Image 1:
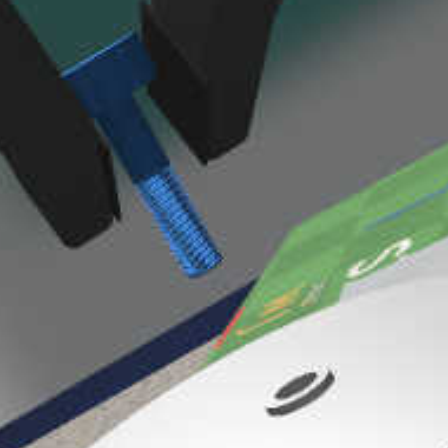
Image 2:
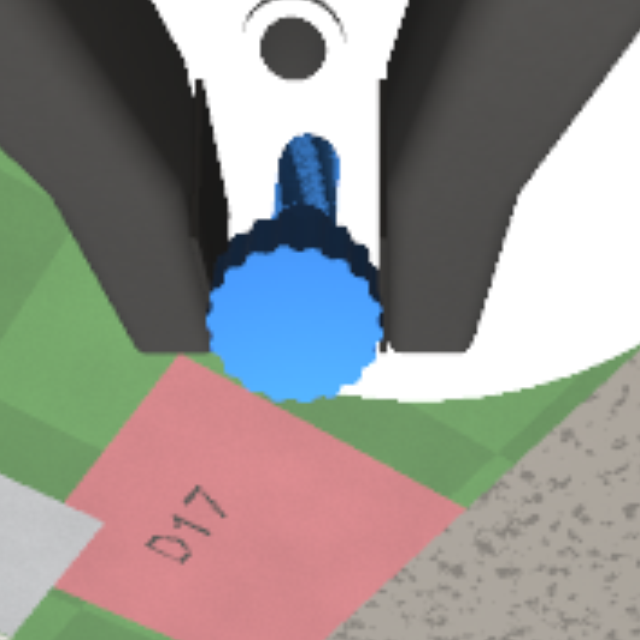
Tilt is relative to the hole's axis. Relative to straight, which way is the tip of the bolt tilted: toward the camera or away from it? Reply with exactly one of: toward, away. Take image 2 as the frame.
away
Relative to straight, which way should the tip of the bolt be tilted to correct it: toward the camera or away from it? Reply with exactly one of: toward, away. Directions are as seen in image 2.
toward
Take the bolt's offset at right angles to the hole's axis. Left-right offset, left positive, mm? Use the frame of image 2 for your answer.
-3 mm
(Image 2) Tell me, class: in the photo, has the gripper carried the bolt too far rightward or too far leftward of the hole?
It has carried it too far rightward.
